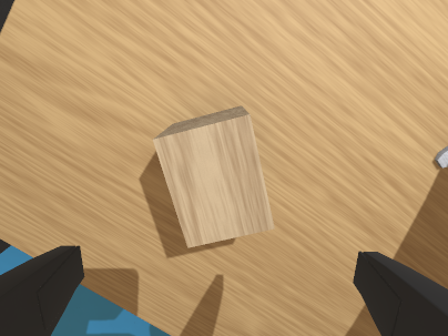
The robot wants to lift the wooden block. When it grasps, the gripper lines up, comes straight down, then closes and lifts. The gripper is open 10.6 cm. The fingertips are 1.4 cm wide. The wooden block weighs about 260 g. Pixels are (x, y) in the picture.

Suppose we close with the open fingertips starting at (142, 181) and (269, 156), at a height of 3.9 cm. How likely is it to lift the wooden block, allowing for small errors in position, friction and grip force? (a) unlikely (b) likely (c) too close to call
b
